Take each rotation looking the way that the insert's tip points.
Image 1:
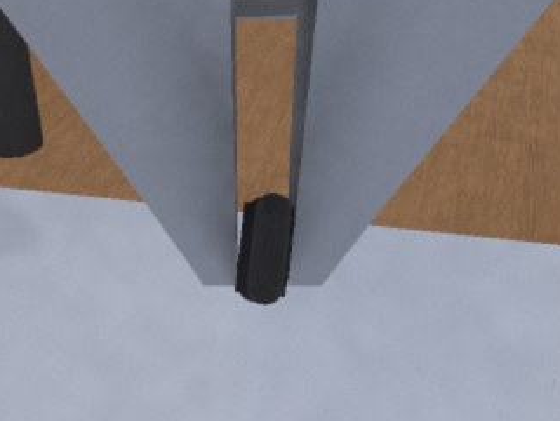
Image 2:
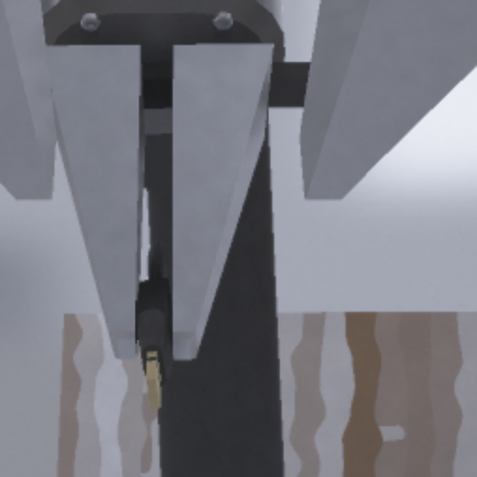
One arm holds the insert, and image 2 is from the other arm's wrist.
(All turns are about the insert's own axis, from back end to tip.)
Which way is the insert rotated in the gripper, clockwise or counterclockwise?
Clockwise
